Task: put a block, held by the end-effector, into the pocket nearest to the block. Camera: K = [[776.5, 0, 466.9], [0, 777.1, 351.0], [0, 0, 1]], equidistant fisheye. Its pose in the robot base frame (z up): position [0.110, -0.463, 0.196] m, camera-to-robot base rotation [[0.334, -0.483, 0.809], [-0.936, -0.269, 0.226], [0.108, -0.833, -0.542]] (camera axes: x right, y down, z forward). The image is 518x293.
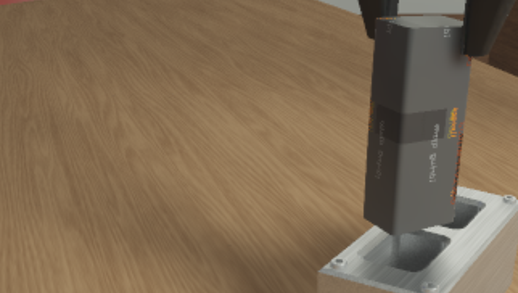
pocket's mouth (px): [405, 246]
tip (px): [408, 218]
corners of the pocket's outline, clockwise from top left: [359, 255], [394, 225], [448, 238], [417, 270]
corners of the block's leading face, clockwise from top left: [360, 216], [422, 202], [456, 221], [393, 236]
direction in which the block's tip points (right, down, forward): [-0.11, 0.83, 0.54]
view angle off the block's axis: 66°
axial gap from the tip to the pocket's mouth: 9.4 mm
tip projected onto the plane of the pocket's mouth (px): [406, 240]
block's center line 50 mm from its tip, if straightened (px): [419, 91]
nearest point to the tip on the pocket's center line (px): [407, 224]
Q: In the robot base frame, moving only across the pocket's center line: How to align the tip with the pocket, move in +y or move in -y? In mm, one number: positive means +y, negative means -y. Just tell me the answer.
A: -1.7
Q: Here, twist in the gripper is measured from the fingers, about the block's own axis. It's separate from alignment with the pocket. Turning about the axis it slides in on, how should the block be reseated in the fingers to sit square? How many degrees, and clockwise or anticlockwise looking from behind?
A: 29 degrees anticlockwise
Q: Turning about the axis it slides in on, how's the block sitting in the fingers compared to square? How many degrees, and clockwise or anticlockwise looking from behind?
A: 29 degrees clockwise
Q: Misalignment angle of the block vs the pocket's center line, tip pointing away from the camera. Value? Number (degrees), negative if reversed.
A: 0
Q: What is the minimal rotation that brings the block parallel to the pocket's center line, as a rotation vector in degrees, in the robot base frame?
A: [0, 0, 0]
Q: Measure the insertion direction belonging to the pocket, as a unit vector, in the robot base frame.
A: [0.00, 0.00, -1.00]
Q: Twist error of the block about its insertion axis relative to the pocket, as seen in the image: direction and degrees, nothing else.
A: clockwise 30°
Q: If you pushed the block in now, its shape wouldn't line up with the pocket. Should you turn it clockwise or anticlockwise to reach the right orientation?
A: Turn it anticlockwise.
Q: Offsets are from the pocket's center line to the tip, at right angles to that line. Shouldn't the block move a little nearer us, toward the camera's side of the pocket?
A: Yes
